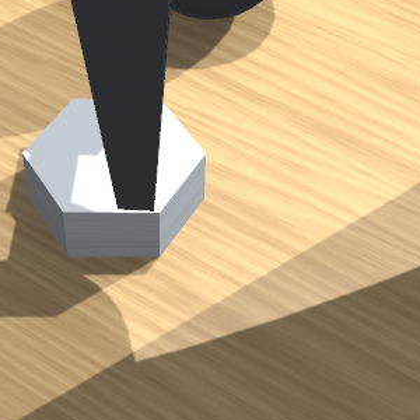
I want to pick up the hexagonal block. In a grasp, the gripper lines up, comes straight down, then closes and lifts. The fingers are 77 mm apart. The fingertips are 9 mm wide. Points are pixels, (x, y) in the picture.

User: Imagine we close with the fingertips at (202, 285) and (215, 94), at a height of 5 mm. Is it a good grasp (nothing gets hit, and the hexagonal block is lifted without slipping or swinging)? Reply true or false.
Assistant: false
